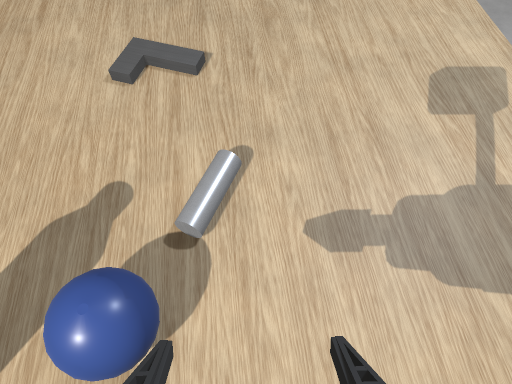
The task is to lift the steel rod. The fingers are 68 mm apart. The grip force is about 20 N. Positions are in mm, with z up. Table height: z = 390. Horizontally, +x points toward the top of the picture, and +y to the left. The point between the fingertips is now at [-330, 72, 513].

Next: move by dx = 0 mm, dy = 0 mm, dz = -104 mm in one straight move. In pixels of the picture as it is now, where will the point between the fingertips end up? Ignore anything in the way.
[252, 367]

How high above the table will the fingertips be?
19 mm

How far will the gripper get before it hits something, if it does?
All the way
